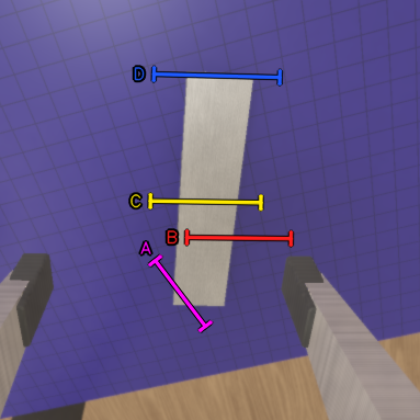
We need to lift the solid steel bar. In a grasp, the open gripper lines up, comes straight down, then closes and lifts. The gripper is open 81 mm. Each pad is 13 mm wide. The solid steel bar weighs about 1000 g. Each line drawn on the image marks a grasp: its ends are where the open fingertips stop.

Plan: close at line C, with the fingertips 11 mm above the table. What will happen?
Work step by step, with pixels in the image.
Open fingertips: (150, 200) and (260, 202)
Way in: clear.
The fingers overlap it by 6 mm from their tips.
Width at the pads: 41 mm
Once gripped, the pads press on it head-on.
Weight: about 1000 g
Center of mass: (207, 200), 0 mm horizontally from the middle of where it's gripped
The pads can hold that.
Answer: It's held firmly, and lifts cleanly.
